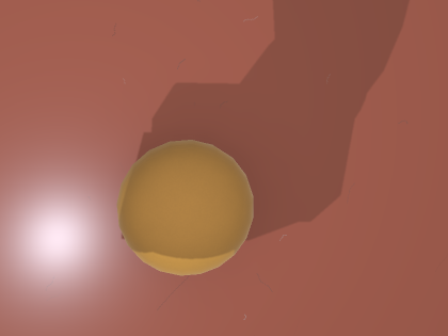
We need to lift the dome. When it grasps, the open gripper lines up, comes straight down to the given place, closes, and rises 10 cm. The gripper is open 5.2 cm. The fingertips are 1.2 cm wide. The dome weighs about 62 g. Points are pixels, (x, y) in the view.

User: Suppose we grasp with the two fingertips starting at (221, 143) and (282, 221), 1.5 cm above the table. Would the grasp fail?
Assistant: Yes.
